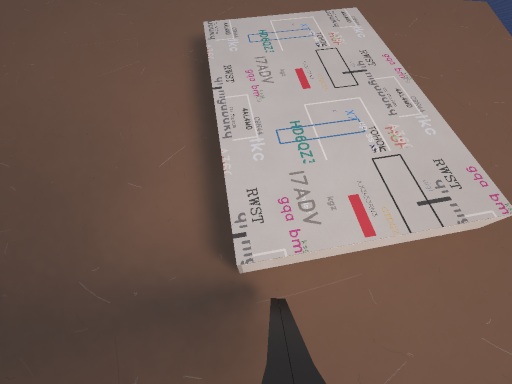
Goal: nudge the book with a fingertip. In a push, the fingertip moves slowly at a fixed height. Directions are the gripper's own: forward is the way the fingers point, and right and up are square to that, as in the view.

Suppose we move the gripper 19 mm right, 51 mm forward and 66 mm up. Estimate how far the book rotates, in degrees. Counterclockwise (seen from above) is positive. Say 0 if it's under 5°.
0

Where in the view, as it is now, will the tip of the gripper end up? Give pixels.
(303, 160)

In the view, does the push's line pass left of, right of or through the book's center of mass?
Through it
